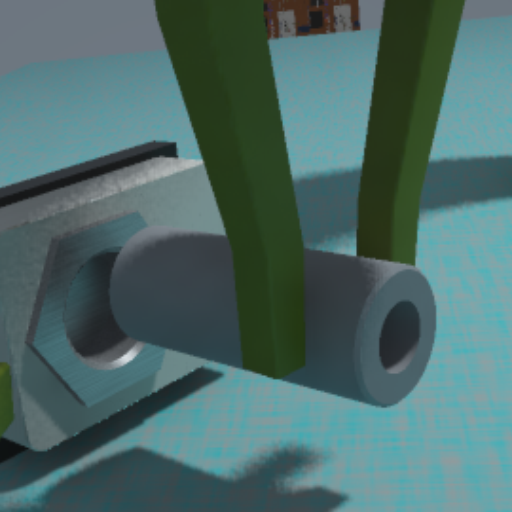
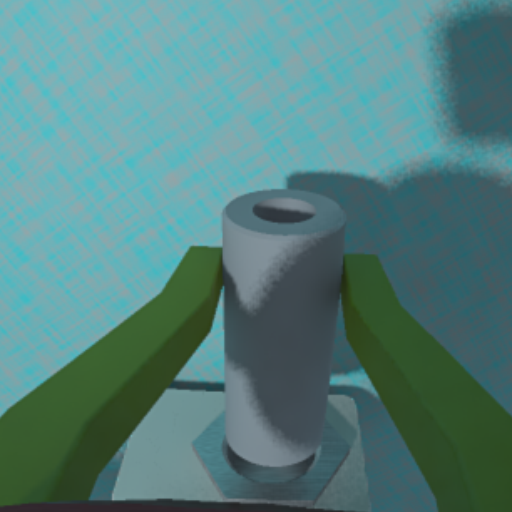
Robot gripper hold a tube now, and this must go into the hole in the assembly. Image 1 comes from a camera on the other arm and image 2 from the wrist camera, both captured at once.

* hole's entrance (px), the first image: [113, 308]
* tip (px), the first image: [154, 283]
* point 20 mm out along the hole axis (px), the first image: [163, 321]
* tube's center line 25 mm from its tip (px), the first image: [224, 299]
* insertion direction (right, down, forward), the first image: [-0.73, -0.16, 0.66]
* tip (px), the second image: [274, 430]
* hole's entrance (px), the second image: [271, 446]
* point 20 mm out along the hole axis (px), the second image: [273, 405]
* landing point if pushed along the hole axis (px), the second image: [271, 468]
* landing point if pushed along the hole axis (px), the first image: [106, 273]
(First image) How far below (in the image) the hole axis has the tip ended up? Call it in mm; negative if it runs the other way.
-9.0
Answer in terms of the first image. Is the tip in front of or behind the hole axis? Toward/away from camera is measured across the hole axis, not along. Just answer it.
in front
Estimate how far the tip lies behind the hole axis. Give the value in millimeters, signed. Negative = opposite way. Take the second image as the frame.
-10.4
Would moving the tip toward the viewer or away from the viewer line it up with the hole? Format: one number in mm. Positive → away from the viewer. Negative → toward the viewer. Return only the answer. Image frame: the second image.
10.4
